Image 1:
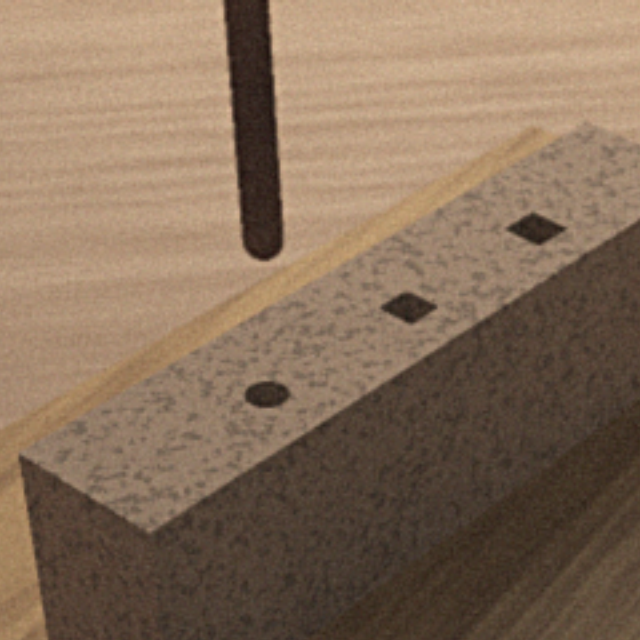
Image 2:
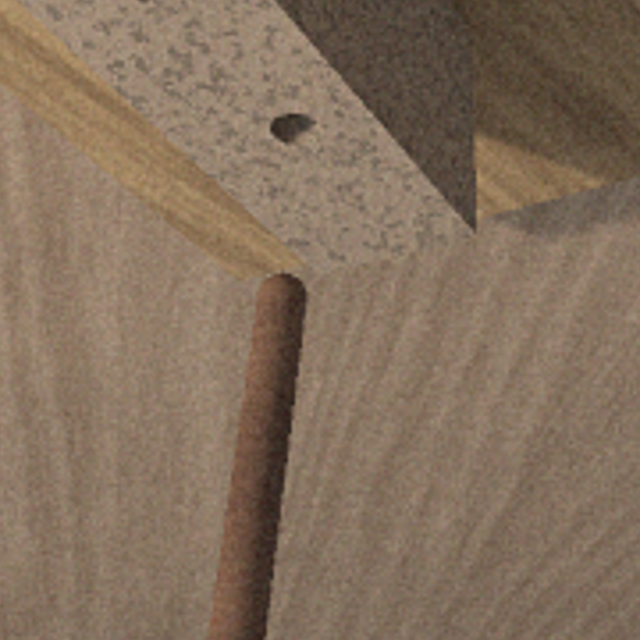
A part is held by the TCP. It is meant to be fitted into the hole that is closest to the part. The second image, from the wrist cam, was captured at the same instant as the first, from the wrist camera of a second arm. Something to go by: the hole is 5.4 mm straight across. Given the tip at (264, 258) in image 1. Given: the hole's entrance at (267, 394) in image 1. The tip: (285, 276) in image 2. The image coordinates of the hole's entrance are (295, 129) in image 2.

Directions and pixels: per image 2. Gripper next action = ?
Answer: Swing the part's rear end 3 degrees to the right, pivoting on its tip. Move the part 0.5 mm away from the viewer. Then slide it straight in.
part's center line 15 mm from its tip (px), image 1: (255, 130)
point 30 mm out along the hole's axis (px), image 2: (277, 388)
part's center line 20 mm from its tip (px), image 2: (259, 469)
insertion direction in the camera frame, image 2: [-0.05, -0.83, 0.55]
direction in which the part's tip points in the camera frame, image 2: [0.00, -0.83, 0.55]
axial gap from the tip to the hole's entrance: 18.2 mm
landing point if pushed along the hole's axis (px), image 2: (296, 126)
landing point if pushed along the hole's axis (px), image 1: (271, 394)
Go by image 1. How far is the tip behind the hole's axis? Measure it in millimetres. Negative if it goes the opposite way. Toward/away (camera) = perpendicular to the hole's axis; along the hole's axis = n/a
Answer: 0.1
